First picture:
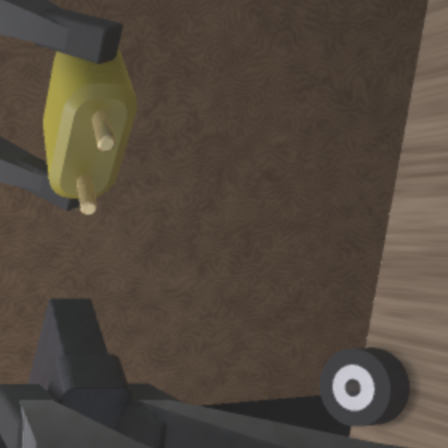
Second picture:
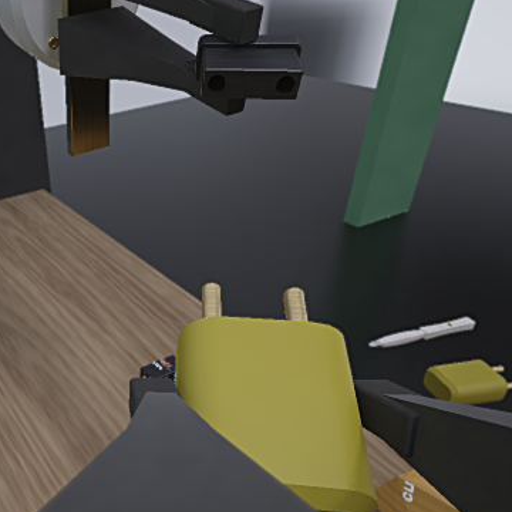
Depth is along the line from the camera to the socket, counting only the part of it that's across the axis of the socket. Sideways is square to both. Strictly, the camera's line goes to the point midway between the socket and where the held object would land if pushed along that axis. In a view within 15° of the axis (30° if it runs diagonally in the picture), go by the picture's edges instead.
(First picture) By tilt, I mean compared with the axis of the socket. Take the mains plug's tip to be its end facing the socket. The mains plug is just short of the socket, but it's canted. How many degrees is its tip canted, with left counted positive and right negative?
+5°

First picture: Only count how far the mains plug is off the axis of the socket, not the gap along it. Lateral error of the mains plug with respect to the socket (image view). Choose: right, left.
Right

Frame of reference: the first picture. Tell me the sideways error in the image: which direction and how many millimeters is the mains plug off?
Right, 19.8 mm

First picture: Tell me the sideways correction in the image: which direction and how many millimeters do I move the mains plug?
Left, 19.8 mm

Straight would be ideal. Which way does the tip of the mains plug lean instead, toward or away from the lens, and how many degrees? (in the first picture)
Toward the lens, 3°
